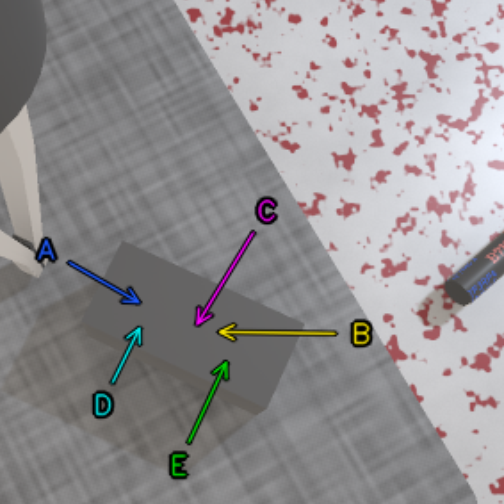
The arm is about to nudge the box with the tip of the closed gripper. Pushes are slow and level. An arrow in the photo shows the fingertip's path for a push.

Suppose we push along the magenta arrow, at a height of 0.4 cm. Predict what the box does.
It slides along with almost no turn.
